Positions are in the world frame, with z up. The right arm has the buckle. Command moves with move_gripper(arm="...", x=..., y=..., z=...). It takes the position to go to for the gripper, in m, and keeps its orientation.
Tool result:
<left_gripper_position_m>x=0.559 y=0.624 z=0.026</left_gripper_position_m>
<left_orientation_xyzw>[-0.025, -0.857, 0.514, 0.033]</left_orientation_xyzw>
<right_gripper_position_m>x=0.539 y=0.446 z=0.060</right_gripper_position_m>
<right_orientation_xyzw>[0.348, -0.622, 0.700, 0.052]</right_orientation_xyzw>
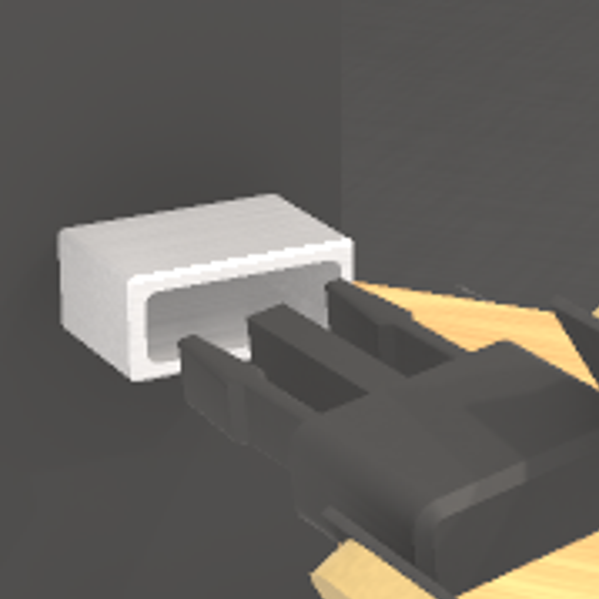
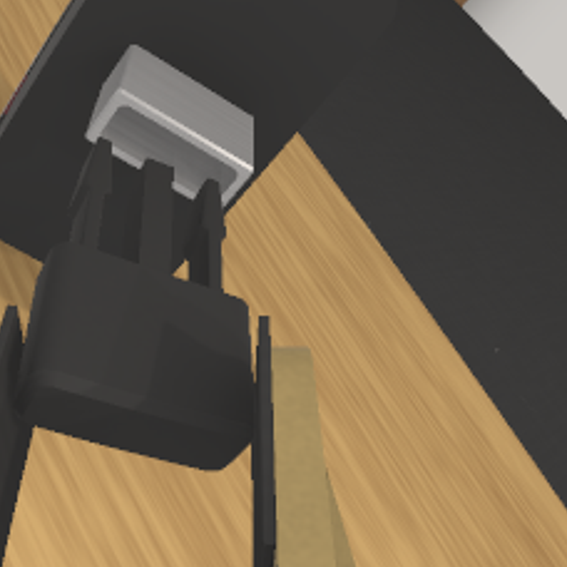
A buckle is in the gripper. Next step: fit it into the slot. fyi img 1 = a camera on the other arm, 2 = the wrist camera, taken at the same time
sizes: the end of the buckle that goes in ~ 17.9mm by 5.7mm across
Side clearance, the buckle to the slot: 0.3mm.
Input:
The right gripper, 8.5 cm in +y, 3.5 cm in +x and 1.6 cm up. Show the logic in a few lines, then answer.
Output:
Now at x=0.539 y=0.446 z=0.060
Move by x=0.035 y=0.085 z=0.016
x: 0.539 + 0.035 = 0.574
y: 0.446 + 0.085 = 0.531
z: 0.060 + 0.016 = 0.076
Answer: move_gripper(arm="right", x=0.574, y=0.531, z=0.076)
